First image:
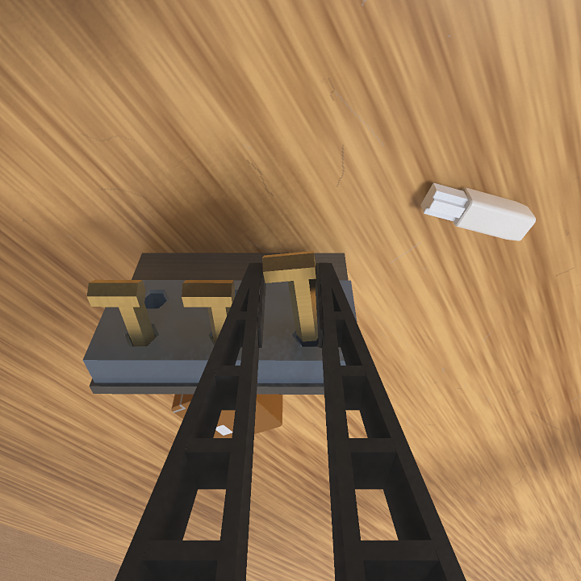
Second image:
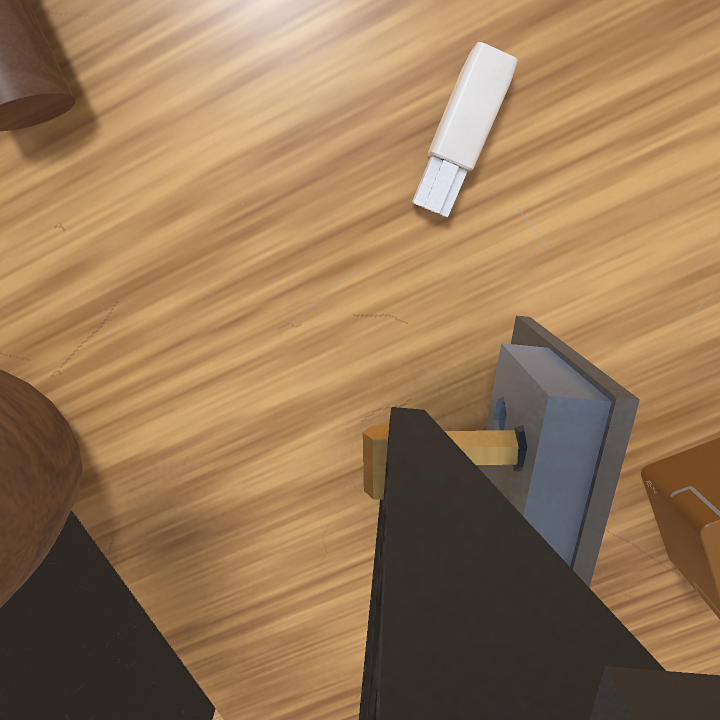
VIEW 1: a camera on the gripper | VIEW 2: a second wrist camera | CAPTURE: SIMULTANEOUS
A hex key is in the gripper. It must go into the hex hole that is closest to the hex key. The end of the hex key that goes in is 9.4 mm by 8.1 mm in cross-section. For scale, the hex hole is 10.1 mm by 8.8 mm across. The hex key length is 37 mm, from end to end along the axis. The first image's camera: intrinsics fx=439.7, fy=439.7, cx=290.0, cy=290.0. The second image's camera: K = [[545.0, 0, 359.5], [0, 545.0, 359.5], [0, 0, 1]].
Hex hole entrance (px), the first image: [309, 335]
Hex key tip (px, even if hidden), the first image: [309, 333]
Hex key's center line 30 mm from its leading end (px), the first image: [301, 272]
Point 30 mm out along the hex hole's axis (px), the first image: [311, 274]
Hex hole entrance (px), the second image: [518, 448]
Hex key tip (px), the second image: [515, 447]
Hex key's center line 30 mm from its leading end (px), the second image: [392, 449]
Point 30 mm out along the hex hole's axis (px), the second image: [396, 437]
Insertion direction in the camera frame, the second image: [1.00, 0.09, 0.03]
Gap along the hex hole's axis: 0.6 mm
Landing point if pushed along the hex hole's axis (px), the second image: [518, 448]
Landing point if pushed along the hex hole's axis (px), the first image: [309, 334]
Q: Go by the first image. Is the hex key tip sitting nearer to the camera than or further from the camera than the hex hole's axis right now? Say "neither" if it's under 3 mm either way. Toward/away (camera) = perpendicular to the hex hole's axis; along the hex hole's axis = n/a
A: neither
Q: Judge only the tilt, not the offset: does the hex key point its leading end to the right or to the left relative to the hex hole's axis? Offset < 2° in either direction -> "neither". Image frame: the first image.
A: Right
